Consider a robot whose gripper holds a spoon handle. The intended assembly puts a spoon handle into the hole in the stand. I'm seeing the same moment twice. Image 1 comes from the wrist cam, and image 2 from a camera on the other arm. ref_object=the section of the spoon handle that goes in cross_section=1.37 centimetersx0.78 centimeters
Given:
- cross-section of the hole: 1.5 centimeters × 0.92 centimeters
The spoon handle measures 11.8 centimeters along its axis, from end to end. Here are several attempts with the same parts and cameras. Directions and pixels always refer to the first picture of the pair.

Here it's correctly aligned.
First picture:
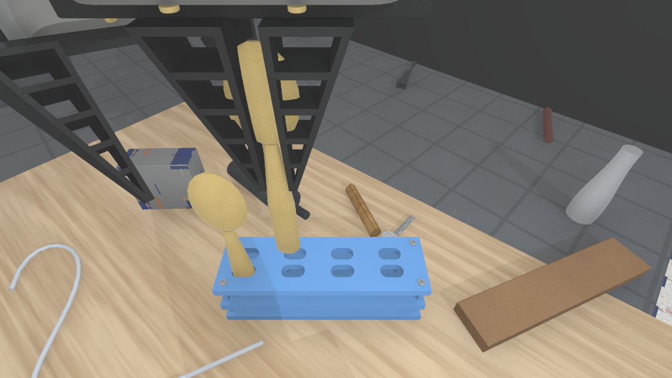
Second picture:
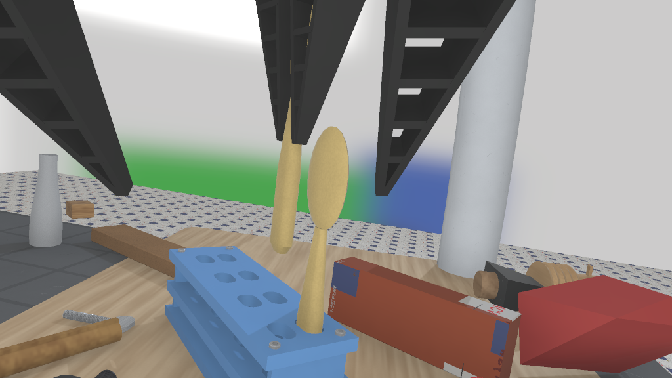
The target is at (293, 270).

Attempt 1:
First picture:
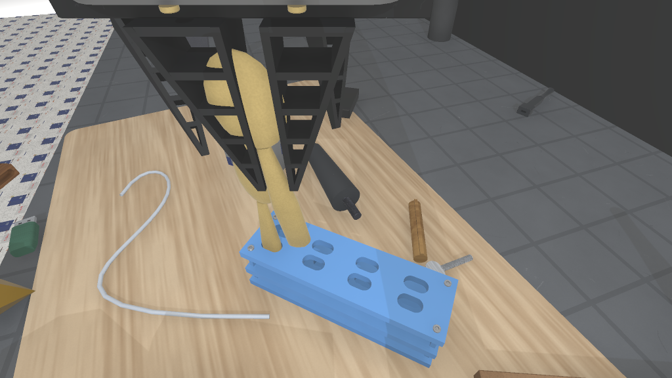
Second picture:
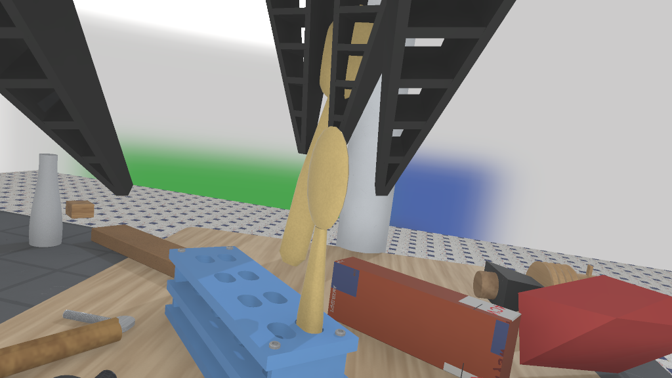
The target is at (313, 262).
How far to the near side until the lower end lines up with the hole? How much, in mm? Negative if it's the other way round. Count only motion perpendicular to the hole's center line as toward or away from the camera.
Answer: +1.6
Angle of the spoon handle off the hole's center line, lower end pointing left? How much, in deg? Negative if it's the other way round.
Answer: -7
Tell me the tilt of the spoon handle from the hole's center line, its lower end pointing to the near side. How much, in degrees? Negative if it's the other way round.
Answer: -4
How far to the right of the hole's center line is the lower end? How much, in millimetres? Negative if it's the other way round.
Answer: -6.6
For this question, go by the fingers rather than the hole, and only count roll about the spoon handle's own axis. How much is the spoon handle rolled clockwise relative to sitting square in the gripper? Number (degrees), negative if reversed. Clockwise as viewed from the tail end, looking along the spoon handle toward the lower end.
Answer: 0
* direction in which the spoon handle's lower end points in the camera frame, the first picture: [0.12, 0.65, 0.75]

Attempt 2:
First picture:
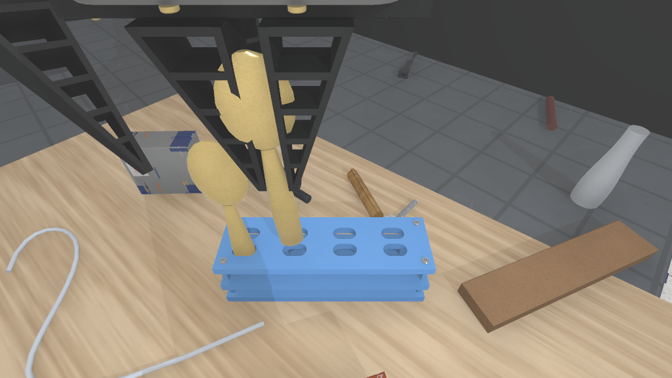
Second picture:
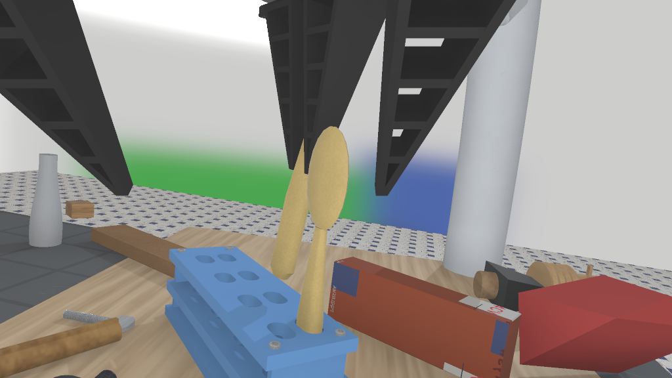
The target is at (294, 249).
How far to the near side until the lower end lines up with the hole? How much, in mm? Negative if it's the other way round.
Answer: -1.6
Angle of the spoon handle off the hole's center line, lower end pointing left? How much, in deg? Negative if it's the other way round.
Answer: -3
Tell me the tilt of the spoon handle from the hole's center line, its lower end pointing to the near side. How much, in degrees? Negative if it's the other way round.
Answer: -6
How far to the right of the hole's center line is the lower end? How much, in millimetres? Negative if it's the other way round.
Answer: -0.3
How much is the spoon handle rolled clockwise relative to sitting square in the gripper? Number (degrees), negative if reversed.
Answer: -12
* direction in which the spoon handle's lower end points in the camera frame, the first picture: [0.03, 0.64, 0.77]

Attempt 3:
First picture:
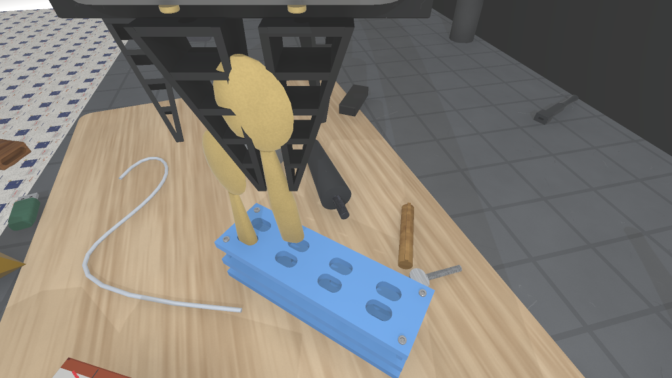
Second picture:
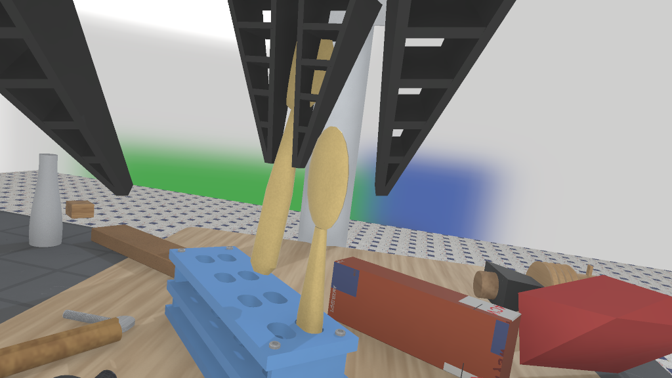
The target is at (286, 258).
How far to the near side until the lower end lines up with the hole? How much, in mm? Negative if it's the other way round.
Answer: +4.2
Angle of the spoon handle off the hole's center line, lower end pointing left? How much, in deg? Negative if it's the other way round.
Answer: -4
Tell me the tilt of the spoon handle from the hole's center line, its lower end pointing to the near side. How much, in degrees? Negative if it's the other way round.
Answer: -8
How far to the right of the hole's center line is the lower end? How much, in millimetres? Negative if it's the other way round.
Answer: +6.6
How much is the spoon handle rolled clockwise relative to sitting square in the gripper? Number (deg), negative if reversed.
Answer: +7
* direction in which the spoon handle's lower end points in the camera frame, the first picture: [0.04, 0.61, 0.79]

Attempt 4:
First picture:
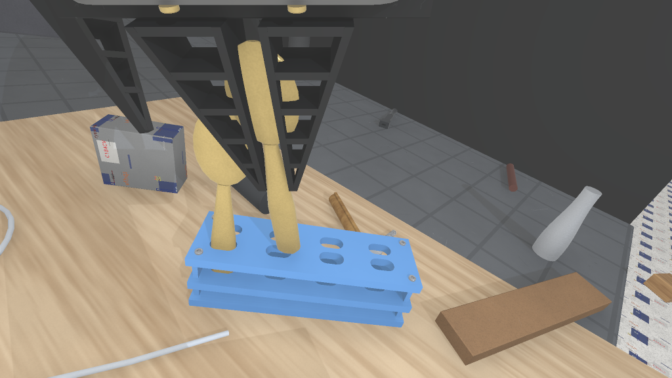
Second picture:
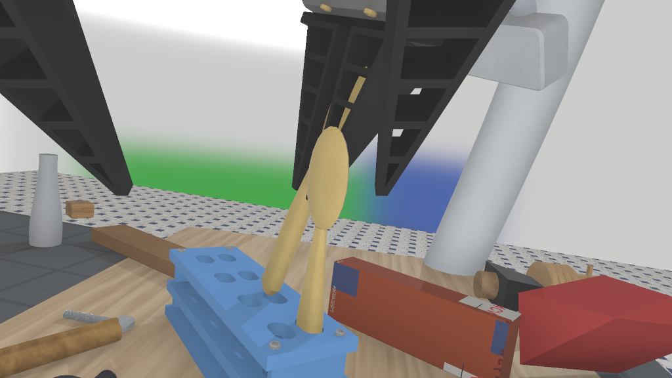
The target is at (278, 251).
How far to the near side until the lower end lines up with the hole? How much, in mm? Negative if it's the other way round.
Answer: +0.8
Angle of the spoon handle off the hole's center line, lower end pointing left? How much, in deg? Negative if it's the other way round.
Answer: -11
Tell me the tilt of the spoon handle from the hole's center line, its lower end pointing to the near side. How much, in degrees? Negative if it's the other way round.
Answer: -10
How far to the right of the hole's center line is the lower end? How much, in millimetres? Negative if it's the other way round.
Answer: +6.1
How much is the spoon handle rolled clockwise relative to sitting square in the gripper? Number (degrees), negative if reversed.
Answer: +6
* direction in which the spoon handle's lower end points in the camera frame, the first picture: [0.00, 0.72, 0.70]

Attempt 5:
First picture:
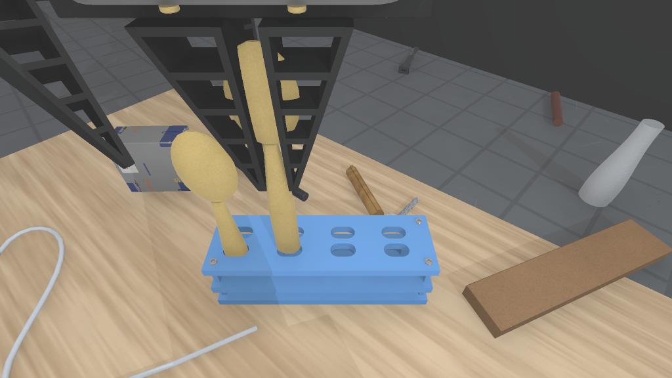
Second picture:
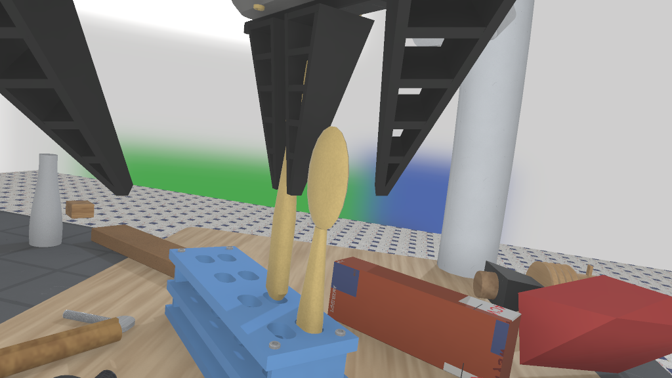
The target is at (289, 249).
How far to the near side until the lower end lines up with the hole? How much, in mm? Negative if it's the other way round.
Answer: -0.3
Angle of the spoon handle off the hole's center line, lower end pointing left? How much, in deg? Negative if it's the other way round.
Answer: 0
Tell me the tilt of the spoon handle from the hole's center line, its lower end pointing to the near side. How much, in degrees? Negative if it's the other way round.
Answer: 0
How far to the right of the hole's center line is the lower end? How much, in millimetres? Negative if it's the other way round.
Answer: -0.1
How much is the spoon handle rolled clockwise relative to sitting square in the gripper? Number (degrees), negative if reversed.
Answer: 0
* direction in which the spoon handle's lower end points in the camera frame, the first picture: [0.00, 0.72, 0.70]
